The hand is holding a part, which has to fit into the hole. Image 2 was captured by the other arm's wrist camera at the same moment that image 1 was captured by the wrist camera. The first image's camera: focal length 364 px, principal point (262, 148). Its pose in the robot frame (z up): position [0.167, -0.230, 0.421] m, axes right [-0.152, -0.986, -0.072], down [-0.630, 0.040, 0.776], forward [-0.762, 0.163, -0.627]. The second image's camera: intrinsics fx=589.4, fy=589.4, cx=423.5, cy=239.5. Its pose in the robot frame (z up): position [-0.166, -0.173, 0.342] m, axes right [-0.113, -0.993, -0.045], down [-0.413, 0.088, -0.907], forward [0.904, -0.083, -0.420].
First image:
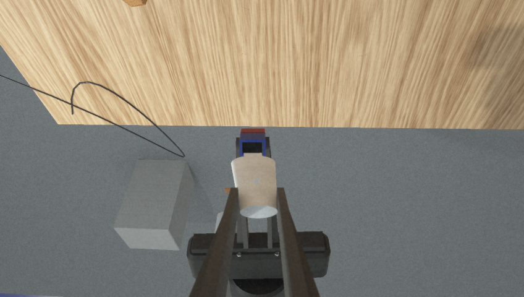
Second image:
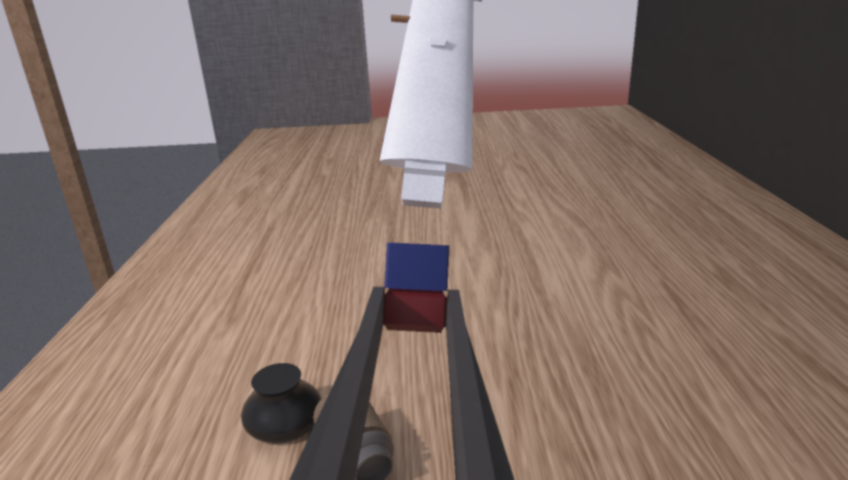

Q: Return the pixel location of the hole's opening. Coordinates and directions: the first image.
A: (252, 148)
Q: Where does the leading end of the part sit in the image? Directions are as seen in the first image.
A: (252, 158)
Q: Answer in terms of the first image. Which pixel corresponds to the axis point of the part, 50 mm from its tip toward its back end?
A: (255, 184)
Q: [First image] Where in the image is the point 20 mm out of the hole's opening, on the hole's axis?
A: (251, 160)
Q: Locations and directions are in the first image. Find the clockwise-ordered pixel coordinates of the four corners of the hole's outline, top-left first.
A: (242, 142), (262, 142), (262, 154), (242, 154)
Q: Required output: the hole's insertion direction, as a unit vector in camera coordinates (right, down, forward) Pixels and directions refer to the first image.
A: [-0.01, -0.37, 0.93]
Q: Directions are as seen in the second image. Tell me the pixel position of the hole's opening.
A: (418, 245)
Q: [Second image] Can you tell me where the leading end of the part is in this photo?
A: (421, 204)
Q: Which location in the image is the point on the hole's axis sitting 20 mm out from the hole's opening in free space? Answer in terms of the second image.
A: (422, 175)
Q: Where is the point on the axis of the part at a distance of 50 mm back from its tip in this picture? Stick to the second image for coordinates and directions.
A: (438, 43)
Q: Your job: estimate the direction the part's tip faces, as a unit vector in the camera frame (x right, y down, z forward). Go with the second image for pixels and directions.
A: [-0.10, 0.97, -0.21]
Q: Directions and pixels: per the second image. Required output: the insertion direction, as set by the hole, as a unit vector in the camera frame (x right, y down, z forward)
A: [-0.05, 1.00, -0.07]
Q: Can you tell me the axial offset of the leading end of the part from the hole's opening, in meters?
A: 0.0115 m
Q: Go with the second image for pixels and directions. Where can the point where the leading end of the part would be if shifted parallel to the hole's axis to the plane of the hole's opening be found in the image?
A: (419, 244)
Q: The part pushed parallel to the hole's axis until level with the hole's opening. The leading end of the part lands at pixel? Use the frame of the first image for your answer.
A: (252, 151)
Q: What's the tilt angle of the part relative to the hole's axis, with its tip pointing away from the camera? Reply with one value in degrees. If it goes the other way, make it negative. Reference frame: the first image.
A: 8
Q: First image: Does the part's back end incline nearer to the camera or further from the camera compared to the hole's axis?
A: Nearer
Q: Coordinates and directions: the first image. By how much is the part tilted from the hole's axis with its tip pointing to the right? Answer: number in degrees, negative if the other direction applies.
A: -2
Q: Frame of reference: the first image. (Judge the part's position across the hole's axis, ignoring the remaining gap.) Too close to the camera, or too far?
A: Too far.
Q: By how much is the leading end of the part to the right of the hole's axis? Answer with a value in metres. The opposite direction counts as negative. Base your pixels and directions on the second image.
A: 0.0002
